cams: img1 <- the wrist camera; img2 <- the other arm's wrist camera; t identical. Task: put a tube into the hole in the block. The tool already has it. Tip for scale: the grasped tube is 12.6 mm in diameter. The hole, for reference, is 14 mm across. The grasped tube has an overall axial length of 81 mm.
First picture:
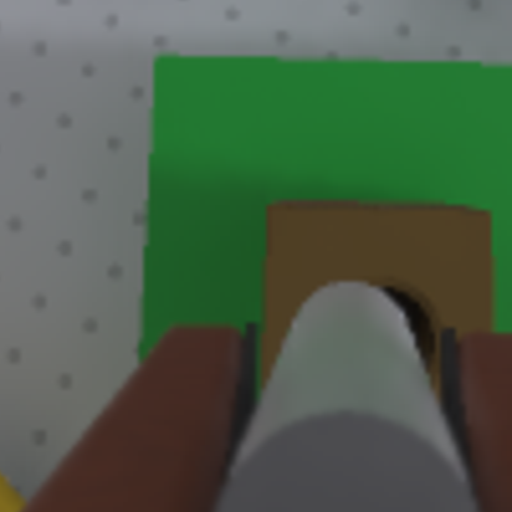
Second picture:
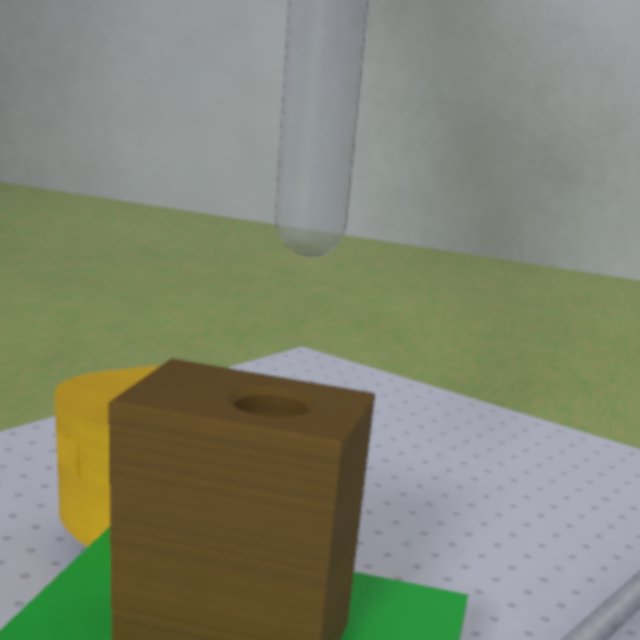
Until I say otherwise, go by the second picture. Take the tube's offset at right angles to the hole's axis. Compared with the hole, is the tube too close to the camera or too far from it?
Too far
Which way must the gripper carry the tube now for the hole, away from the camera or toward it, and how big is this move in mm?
Toward the camera, 2.9 mm.
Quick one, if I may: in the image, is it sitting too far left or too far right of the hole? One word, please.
right
